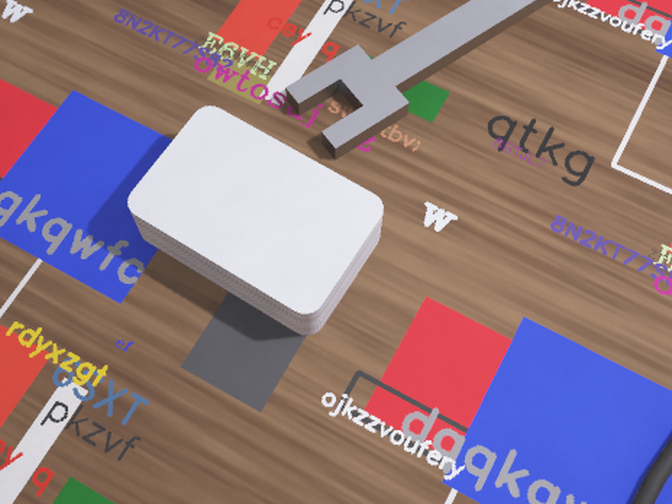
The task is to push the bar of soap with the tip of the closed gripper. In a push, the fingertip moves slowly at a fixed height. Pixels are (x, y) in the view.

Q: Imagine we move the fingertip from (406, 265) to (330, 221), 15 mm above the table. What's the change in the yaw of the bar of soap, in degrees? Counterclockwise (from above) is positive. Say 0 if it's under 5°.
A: 9
